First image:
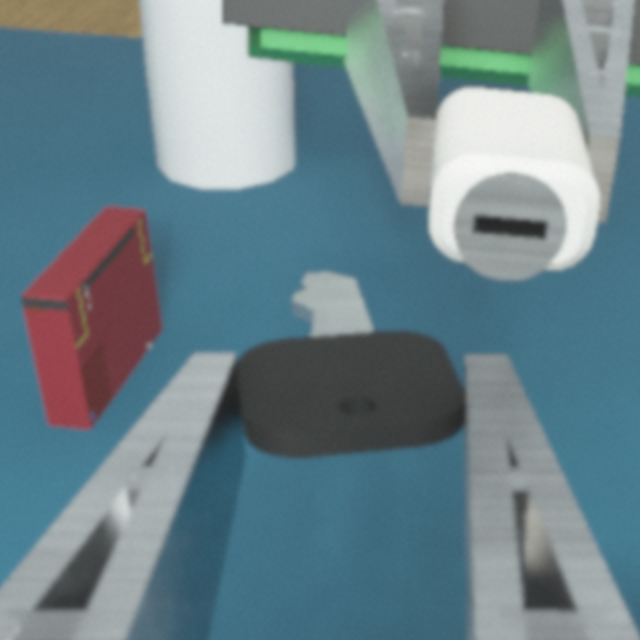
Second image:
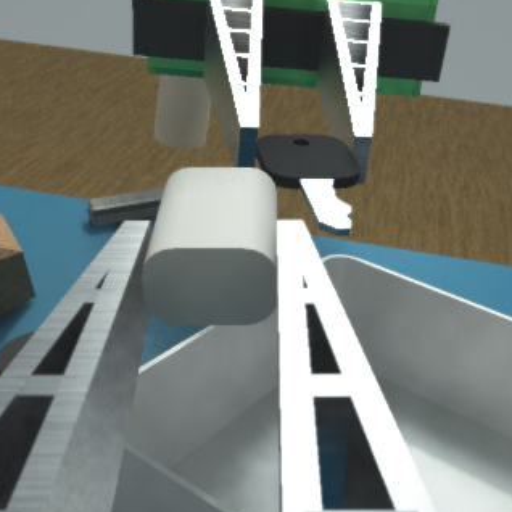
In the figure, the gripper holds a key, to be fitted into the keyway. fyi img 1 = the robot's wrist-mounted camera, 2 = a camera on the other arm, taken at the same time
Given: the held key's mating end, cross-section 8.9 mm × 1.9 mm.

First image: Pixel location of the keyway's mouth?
[510, 226]

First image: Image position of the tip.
[317, 279]

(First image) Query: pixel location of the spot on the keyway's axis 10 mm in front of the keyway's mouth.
[513, 257]

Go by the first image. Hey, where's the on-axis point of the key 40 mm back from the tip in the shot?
[358, 422]

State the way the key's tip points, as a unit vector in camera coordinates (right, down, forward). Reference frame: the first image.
[-0.20, -0.48, 0.86]

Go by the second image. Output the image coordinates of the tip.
[343, 232]

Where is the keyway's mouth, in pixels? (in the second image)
[224, 203]

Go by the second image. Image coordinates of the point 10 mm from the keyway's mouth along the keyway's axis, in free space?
[226, 181]

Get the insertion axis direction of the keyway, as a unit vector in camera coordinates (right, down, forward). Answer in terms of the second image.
[0.00, 0.54, -0.84]

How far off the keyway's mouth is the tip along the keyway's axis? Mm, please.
3.4 mm

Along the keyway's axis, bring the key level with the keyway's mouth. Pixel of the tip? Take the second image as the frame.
[344, 240]

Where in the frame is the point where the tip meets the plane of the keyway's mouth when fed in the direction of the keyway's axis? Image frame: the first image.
[320, 269]

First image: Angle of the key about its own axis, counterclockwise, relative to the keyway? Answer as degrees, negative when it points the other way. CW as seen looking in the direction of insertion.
5

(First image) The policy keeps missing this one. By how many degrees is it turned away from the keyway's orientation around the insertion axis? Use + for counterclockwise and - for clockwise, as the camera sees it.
5°

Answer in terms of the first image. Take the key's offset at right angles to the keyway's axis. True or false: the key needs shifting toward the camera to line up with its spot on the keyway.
True

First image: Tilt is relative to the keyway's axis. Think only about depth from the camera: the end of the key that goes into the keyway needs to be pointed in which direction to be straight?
Toward the camera

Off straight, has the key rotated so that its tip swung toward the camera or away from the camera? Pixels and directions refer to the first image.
Away from the camera
